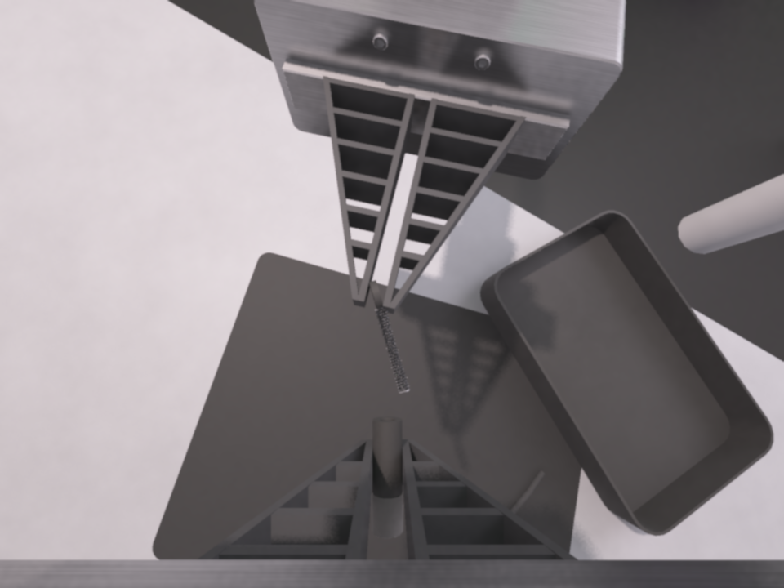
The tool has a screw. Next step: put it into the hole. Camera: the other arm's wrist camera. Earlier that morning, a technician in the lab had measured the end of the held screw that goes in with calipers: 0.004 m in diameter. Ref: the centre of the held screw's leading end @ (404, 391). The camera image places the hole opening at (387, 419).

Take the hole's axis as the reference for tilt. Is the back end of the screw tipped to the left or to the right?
left
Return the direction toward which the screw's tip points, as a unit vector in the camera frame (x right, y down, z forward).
[0.28, 0.95, -0.15]
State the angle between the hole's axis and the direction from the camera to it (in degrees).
80
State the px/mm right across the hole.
3.3
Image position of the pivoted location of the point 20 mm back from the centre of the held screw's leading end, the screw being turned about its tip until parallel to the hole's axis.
(404, 327)
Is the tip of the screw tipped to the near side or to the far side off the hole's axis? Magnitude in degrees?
1° to the far side
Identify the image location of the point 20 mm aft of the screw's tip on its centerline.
(386, 330)
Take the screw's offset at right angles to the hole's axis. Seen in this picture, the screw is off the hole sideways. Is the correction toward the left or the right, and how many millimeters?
Toward the left, 5.4 mm
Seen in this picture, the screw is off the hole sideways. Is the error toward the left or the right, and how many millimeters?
Toward the right, 5.4 mm
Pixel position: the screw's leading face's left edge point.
(398, 393)
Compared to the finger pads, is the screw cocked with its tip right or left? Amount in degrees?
29° right
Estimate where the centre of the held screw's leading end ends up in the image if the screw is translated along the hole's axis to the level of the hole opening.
(404, 417)
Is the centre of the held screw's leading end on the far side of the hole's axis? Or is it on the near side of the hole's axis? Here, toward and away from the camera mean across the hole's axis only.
Far side
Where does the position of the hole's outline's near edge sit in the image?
(387, 420)
